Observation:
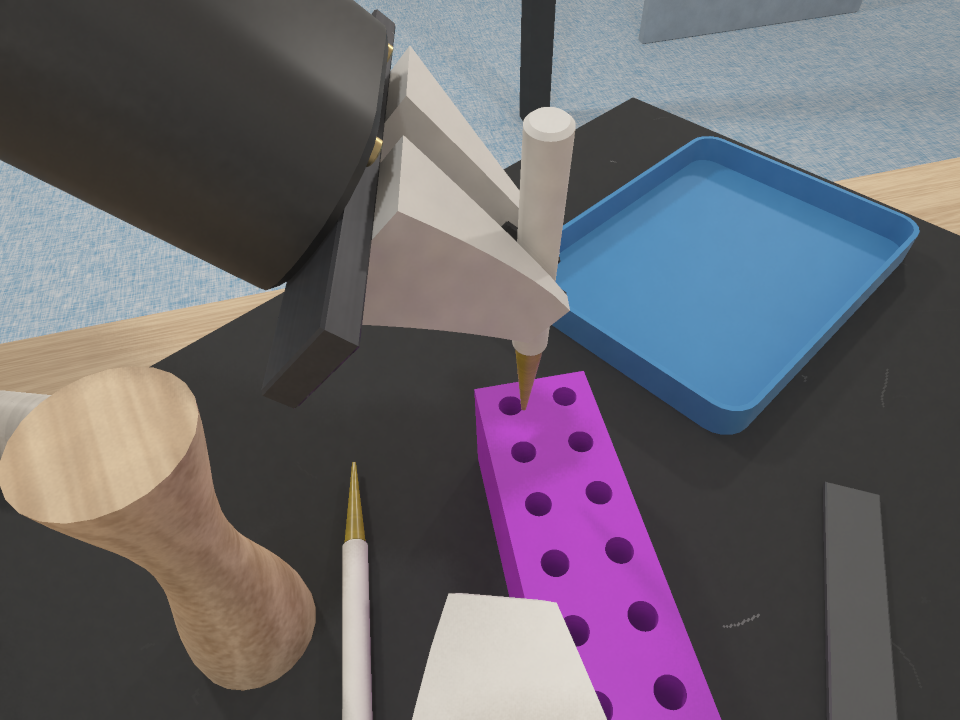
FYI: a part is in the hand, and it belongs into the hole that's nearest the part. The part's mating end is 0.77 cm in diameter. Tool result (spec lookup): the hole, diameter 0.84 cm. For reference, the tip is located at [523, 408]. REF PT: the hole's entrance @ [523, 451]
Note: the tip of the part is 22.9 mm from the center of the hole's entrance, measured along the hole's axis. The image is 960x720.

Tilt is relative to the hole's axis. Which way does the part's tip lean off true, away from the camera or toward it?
Away
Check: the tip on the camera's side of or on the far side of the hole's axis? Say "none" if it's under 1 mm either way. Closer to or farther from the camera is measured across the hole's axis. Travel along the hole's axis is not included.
none
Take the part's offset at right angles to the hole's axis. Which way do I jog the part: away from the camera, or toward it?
toward
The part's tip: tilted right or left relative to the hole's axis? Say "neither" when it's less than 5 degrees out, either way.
neither
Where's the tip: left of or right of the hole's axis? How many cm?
Left, 0.06 cm
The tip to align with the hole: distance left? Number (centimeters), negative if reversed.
-0.06
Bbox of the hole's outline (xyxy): [511, 441, 536, 462]
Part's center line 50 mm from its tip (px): [532, 307]
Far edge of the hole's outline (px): [524, 441]
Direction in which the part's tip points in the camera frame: [0.01, 0.55, 0.84]
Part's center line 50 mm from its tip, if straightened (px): [528, 285]
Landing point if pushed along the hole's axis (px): [522, 450]
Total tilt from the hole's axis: 8.0 degrees
